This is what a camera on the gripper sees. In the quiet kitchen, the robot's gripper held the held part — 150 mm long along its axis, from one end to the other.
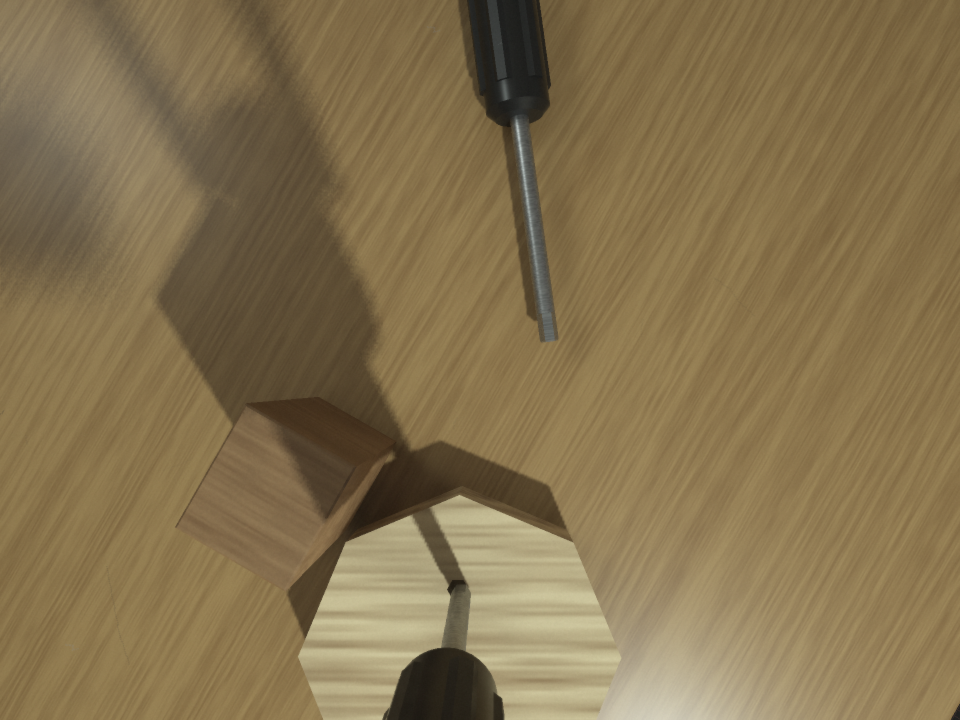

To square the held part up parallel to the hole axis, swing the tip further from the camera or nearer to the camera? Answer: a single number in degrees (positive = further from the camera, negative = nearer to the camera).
0
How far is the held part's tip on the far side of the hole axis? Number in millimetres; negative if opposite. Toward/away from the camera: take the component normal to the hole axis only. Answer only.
0.4
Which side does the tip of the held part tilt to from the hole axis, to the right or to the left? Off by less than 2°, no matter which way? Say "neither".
neither
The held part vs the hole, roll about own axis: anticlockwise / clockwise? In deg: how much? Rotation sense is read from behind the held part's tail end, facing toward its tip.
0°
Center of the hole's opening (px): (457, 589)
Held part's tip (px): (461, 592)
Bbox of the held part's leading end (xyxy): [452, 584, 470, 601]
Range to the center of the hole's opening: 26.0 cm
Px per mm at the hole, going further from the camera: 3.0
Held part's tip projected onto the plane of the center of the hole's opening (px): (461, 591)
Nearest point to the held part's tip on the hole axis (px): (457, 590)
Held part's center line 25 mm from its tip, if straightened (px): (457, 616)
